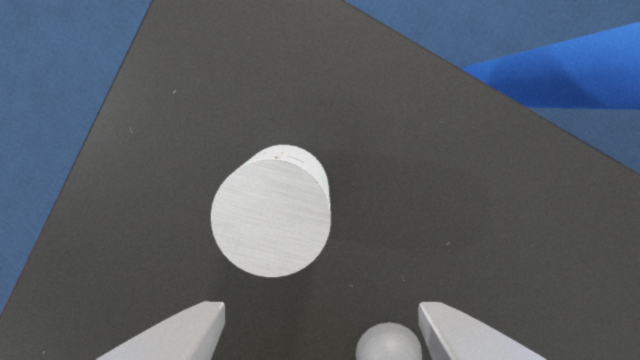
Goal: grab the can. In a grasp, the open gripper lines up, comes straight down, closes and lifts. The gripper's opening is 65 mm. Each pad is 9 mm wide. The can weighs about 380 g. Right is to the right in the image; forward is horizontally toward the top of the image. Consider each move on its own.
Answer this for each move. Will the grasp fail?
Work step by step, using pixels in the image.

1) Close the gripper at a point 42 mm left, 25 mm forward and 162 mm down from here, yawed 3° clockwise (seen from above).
Open fingertips: [209, 168] and [307, 173]
Their height above the table: 84 mm
Way in: a finger hits the can at [307, 174].
Answer: Yes

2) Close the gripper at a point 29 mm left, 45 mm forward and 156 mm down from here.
Open fingertips: [225, 141] and [326, 141]
Their height above the table: 90 mm
Way in: clear.
Between the pads: nothing. They close 5 mm to the side of it.
Answer: Yes
